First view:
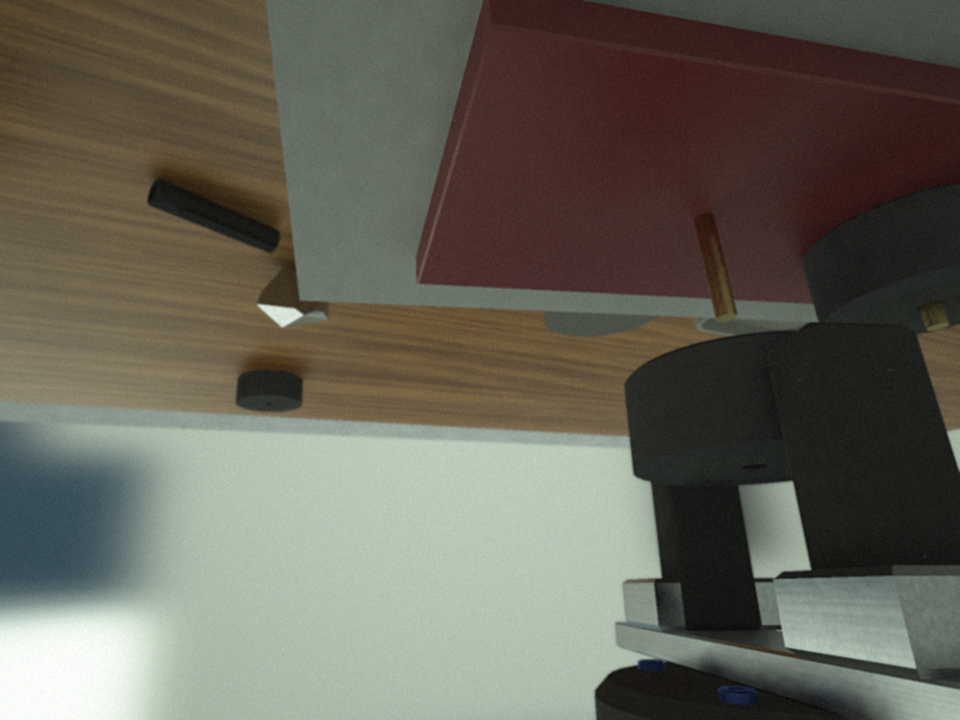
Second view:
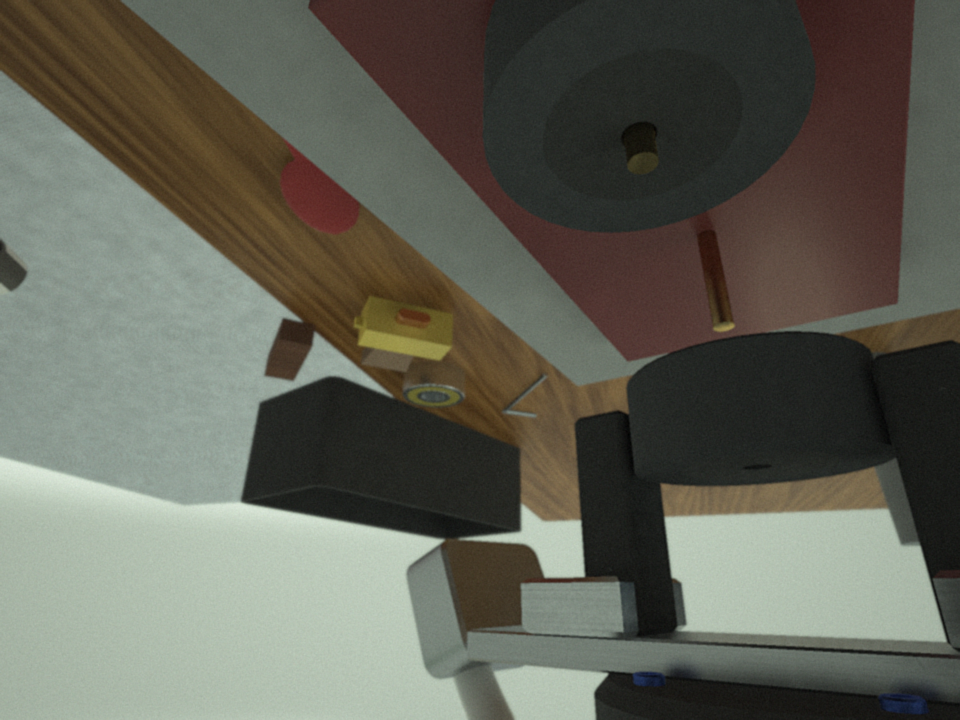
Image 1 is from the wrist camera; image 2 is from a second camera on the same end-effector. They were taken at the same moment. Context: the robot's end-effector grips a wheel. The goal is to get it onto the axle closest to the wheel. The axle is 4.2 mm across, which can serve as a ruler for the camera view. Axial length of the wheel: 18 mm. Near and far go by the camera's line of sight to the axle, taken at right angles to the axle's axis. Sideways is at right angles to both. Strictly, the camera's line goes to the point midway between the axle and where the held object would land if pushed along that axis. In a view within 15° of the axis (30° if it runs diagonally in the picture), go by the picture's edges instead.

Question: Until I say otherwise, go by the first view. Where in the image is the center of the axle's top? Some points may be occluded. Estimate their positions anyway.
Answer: (726, 317)

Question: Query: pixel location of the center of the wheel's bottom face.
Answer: (738, 374)

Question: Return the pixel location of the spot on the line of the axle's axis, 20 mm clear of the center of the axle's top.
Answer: (748, 413)

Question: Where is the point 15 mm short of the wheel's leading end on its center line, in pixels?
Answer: (751, 449)

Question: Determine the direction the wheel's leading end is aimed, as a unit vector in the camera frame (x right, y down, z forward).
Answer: [0.00, -0.93, 0.38]

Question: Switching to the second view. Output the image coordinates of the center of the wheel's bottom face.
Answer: (740, 375)

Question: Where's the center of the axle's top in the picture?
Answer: (723, 326)

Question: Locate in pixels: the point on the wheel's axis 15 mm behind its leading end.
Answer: (754, 449)

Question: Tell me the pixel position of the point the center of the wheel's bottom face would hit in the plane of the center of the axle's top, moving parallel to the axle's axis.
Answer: (730, 323)

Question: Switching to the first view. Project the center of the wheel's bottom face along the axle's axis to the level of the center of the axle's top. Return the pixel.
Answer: (725, 320)

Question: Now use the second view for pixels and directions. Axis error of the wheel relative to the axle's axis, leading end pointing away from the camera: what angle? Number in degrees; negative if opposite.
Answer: -3.8

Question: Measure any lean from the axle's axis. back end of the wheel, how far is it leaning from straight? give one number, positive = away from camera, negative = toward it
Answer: +3.8°

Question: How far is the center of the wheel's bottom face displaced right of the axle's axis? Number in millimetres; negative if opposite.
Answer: 1.3

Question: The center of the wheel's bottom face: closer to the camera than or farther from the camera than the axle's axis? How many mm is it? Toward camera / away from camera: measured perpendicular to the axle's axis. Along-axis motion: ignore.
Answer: Closer, 0.9 mm
